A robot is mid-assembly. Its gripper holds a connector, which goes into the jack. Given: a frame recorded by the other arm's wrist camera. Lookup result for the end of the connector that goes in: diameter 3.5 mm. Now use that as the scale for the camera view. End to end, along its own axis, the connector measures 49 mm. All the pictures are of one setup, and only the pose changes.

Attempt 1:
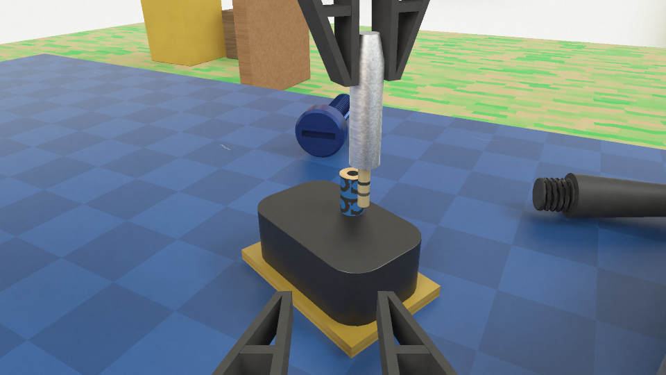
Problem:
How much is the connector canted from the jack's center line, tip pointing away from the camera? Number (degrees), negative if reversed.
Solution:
1
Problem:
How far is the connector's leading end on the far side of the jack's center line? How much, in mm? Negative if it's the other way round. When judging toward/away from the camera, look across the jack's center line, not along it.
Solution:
-28
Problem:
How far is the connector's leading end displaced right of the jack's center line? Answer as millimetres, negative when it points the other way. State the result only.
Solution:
4
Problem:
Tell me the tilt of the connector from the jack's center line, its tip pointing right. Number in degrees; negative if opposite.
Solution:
0
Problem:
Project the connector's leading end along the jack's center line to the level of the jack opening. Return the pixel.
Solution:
(363, 215)

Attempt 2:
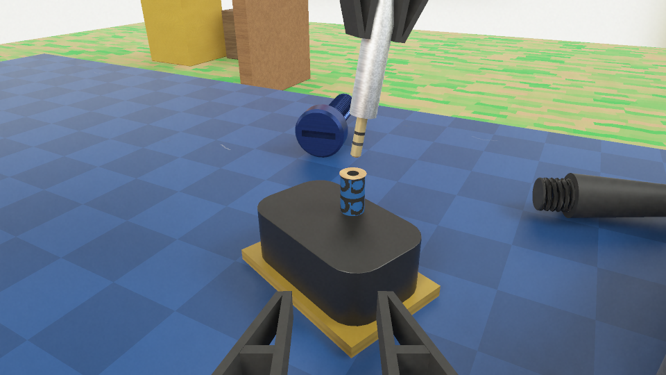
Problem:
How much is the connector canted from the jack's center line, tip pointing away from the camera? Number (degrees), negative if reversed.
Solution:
-5
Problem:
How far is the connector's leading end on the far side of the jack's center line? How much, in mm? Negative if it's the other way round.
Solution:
-8
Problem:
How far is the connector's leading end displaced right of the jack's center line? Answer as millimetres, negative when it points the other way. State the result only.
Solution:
1
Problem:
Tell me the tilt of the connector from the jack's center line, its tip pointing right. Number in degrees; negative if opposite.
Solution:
-9
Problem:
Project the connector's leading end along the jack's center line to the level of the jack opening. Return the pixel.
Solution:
(354, 183)
